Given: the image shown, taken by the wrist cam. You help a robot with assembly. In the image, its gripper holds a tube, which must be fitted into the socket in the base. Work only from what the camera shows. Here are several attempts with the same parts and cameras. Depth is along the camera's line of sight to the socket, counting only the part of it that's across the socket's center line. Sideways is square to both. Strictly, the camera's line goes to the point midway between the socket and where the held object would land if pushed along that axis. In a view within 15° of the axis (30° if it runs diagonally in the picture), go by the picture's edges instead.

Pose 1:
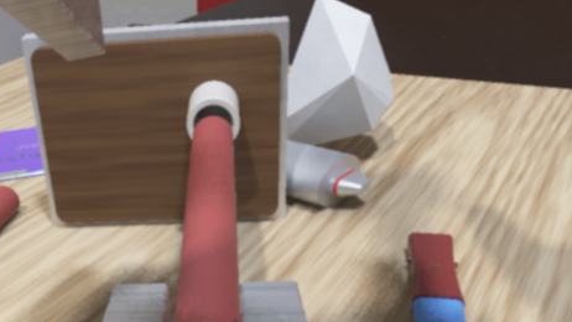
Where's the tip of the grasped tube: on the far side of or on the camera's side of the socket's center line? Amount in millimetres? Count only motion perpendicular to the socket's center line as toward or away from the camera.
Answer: 0 mm
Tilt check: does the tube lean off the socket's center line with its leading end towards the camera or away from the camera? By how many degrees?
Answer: 0°
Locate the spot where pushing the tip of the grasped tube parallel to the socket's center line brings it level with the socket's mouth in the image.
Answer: (213, 124)
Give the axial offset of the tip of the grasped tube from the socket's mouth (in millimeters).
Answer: 9 mm

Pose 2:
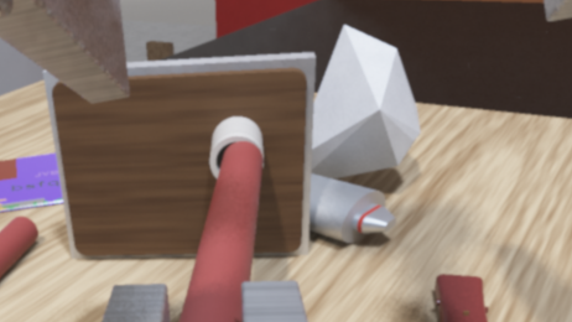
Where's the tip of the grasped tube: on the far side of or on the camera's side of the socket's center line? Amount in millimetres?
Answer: camera's side, 1 mm
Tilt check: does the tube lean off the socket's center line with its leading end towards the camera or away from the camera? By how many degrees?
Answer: away, 3°
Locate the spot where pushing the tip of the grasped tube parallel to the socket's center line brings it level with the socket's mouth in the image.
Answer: (242, 159)
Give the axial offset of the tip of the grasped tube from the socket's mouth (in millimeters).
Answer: 1 mm

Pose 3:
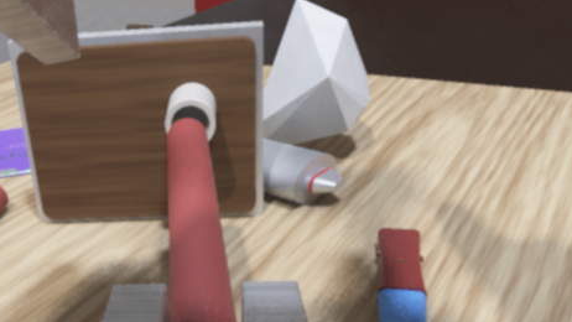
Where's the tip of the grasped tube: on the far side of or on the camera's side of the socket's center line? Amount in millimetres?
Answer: camera's side, 2 mm
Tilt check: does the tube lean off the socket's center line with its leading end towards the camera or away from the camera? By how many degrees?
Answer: away, 1°
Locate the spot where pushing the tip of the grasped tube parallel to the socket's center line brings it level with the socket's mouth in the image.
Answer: (189, 116)
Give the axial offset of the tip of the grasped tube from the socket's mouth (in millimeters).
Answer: 17 mm

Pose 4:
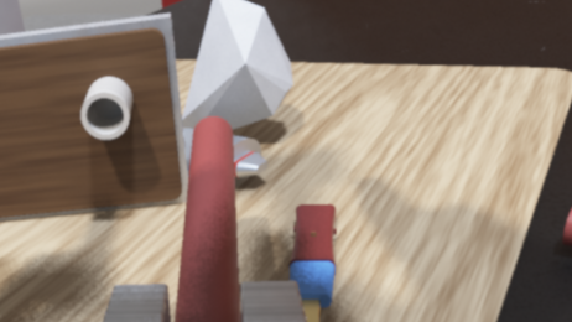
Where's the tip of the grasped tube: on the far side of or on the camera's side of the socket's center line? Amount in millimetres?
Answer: camera's side, 6 mm
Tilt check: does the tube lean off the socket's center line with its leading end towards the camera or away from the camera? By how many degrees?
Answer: towards, 1°
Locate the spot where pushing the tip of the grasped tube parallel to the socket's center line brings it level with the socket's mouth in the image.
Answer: (210, 108)
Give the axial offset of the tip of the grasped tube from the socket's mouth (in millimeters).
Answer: 24 mm

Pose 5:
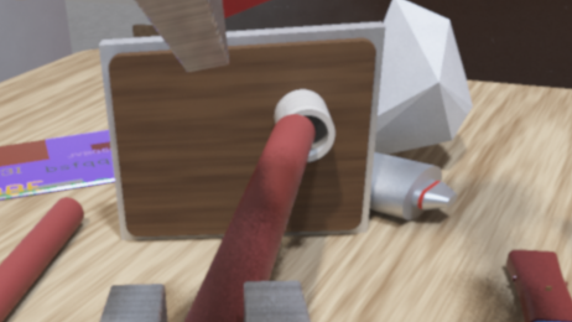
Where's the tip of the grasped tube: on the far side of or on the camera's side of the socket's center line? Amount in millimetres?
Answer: camera's side, 2 mm
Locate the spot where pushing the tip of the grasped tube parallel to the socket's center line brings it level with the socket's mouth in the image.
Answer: (293, 131)
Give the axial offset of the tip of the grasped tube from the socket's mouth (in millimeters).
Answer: 2 mm

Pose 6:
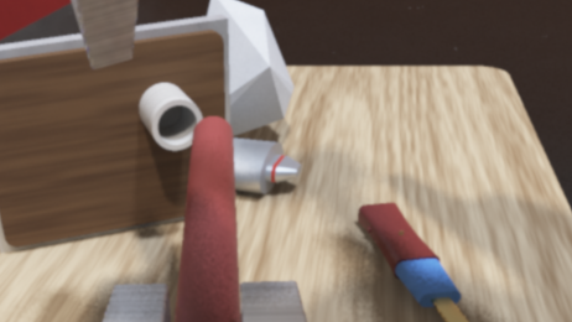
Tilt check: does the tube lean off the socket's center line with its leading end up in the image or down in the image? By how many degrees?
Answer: up, 1°
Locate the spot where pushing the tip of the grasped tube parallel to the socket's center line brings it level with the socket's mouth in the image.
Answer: (201, 123)
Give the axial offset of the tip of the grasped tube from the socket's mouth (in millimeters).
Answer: 11 mm

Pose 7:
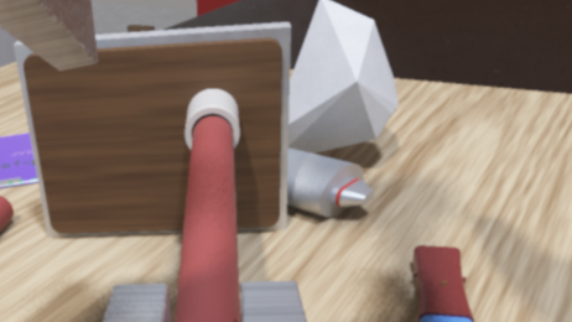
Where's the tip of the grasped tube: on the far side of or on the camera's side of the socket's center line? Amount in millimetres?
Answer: 0 mm
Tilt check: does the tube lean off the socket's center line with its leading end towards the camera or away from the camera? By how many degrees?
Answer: 0°
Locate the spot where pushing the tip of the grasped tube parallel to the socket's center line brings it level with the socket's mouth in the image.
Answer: (212, 134)
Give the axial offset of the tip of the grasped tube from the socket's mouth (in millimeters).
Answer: 1 mm

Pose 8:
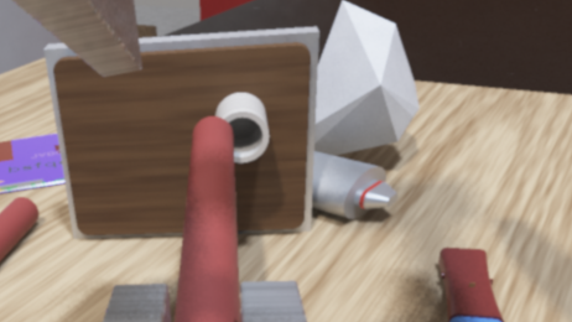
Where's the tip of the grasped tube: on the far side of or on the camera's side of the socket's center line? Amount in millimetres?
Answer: camera's side, 2 mm
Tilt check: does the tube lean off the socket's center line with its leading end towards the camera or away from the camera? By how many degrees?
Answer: 0°
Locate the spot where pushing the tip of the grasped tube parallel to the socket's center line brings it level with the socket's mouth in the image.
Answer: (213, 131)
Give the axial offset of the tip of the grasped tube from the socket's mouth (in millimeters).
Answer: 3 mm
